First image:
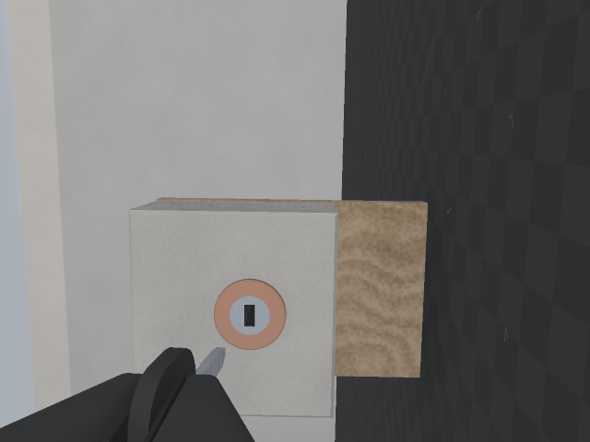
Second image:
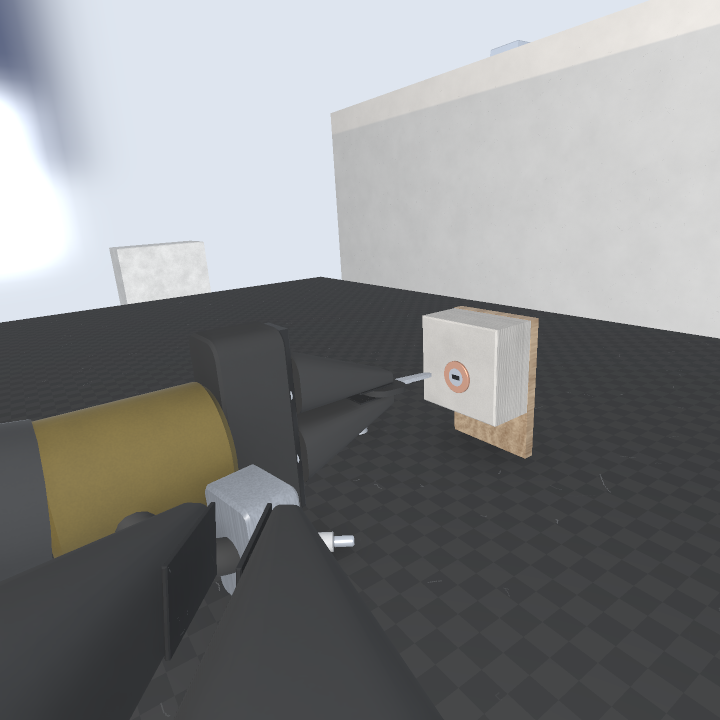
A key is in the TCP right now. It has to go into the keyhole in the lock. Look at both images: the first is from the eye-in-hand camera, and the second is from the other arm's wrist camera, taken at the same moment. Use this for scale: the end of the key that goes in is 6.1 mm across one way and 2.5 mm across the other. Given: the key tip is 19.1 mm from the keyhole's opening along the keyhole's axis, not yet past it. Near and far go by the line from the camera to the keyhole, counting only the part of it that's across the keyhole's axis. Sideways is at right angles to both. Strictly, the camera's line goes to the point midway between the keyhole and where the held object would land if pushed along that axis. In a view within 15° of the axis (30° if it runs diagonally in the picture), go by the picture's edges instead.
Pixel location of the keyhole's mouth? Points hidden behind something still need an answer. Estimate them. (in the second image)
[455, 377]
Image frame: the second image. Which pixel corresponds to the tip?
[430, 374]
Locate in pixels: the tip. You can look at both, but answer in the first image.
[220, 350]
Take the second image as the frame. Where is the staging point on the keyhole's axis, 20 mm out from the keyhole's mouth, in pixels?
[433, 384]
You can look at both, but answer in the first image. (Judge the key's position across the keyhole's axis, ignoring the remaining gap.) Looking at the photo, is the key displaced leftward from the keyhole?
Yes
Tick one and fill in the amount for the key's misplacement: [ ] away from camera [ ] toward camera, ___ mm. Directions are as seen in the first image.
Away from camera, 5.4 mm
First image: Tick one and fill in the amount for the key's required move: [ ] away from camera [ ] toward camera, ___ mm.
Toward camera, 5.4 mm
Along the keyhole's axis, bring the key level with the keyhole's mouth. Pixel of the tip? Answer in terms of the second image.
[451, 367]
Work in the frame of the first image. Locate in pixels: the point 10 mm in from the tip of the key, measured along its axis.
[211, 364]
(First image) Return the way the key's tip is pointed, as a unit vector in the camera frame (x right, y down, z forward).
[0.10, -0.10, 0.99]
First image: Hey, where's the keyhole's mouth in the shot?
[249, 315]
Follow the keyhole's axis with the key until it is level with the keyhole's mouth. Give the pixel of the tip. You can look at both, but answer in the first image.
[230, 327]
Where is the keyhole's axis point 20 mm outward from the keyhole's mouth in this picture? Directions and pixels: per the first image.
[242, 338]
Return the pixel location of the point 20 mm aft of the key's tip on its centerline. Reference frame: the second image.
[407, 379]
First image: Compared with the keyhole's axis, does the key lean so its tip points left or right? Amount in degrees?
5° right
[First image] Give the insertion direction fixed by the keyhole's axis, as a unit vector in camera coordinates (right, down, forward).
[0.01, -0.13, 0.99]
